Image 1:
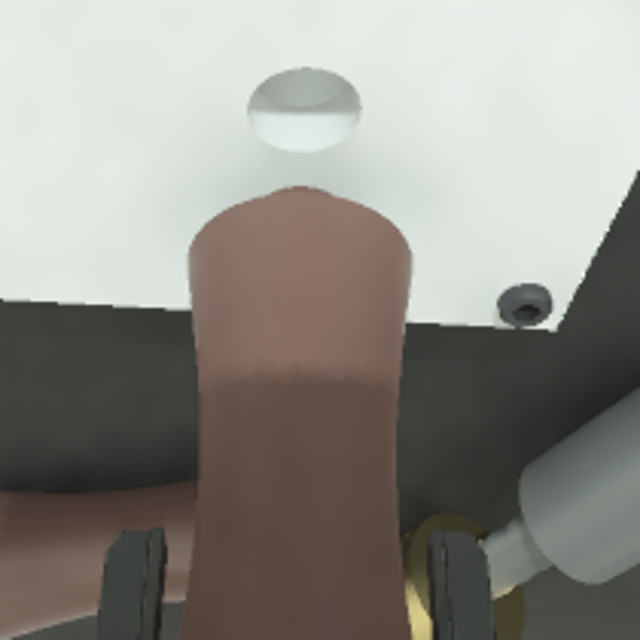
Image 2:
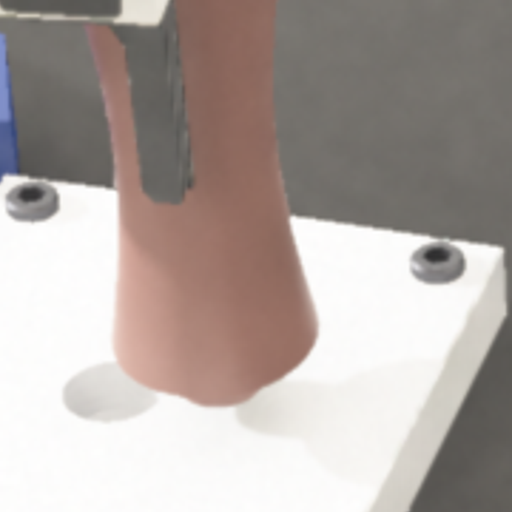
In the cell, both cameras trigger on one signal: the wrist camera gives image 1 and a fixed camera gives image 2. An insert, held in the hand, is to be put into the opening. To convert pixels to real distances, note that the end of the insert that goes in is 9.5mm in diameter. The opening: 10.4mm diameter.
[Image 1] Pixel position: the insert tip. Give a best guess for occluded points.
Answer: (300, 218)

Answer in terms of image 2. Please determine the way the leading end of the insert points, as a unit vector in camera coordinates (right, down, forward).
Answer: [0.01, 0.79, 0.61]

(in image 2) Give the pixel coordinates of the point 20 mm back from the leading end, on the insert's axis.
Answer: (203, 220)

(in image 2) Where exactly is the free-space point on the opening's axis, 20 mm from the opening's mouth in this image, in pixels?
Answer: (93, 229)

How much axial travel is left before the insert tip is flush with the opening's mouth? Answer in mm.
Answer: 3 mm

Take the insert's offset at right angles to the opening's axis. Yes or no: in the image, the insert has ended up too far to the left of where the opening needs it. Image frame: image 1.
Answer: Yes

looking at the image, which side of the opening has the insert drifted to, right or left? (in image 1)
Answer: left

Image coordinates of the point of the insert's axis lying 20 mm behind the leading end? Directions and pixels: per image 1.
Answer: (298, 398)

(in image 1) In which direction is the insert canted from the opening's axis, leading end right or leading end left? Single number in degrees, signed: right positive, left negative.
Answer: +3

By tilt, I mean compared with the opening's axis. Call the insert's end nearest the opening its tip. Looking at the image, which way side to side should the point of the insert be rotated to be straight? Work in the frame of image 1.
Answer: Left

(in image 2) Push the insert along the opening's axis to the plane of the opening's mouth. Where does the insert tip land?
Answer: (222, 401)

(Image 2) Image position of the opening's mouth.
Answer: (112, 391)

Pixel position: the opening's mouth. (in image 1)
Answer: (304, 111)

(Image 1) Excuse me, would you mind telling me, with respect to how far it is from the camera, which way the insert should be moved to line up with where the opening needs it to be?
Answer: Nearer the camera

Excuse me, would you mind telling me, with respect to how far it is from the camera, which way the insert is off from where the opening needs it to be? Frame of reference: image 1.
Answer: Too far from the camera

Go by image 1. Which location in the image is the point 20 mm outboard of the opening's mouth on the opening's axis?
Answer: (315, 287)

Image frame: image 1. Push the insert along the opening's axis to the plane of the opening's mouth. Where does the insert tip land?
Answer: (299, 196)

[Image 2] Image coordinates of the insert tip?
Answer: (220, 379)

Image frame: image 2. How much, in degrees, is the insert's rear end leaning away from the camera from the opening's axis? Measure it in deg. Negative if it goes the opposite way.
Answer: -3

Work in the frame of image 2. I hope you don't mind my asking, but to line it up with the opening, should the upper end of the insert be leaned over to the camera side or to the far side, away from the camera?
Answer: Far side
